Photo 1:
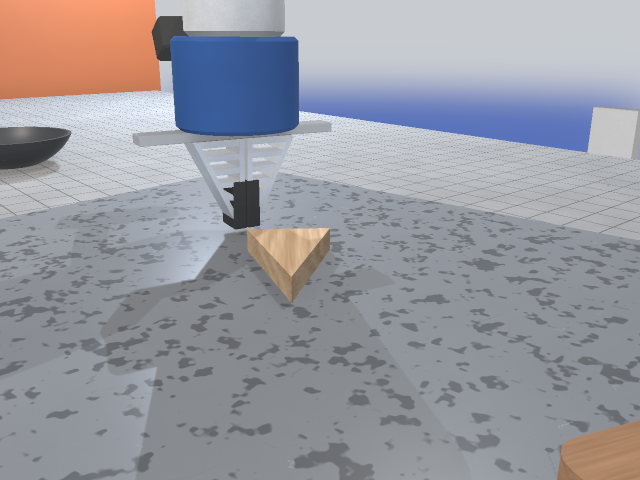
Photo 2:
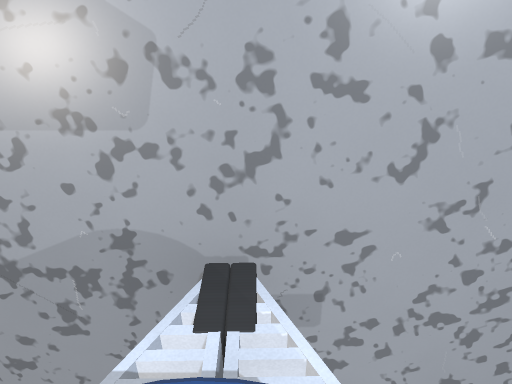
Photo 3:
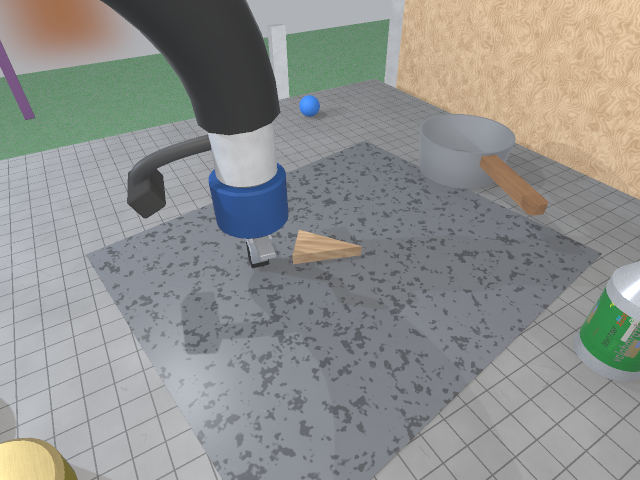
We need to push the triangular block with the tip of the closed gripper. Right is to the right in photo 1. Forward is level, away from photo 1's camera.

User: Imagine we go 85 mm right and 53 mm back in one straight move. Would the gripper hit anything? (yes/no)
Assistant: yes
